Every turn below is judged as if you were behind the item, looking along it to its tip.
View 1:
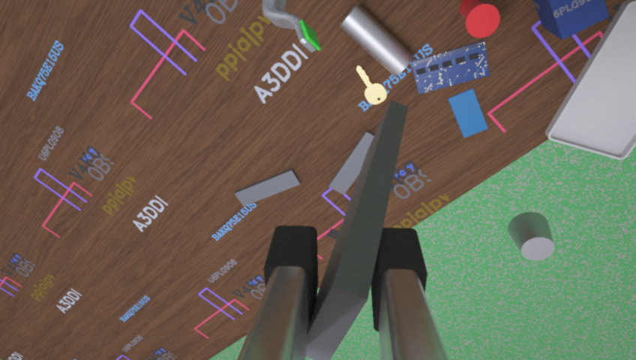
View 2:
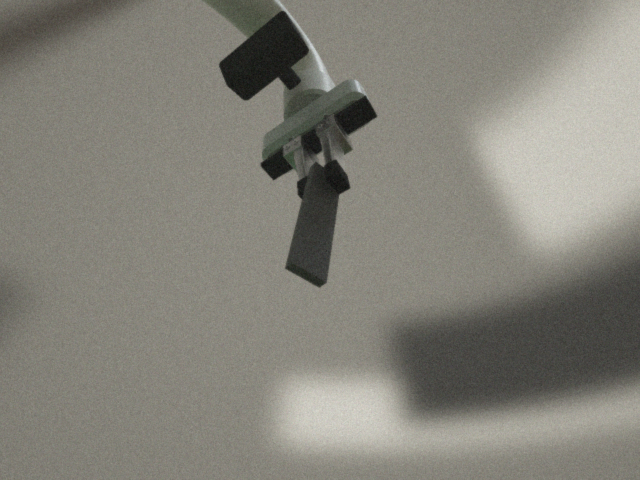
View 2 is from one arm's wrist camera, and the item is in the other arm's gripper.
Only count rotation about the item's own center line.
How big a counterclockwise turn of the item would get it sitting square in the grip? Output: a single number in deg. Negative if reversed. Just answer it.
19.6
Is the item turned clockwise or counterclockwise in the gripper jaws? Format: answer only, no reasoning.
clockwise
